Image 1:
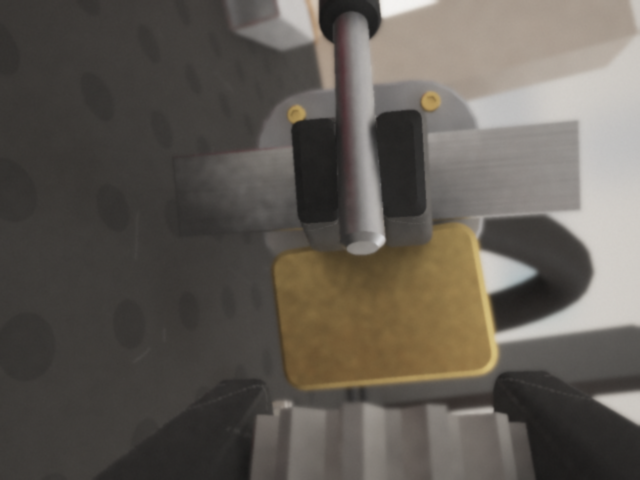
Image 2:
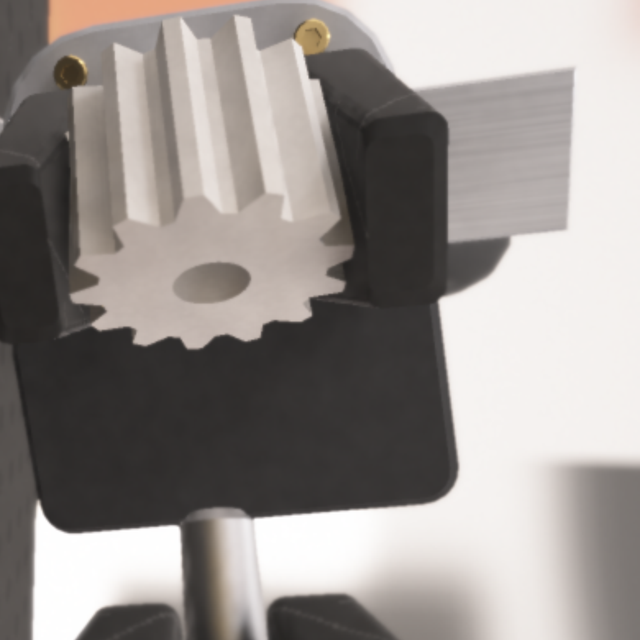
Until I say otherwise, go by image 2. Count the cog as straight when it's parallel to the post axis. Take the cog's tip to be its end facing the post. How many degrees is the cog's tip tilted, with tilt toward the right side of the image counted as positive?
2°

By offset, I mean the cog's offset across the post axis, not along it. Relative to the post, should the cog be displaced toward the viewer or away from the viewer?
Toward the viewer

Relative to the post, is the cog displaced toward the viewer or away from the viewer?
Away from the viewer

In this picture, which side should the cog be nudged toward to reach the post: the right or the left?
It should be nudged toward the left.

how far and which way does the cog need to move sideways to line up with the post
1.2 mm left

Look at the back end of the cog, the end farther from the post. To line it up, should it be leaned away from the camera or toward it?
Toward it

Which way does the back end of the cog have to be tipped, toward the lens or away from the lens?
Toward the lens
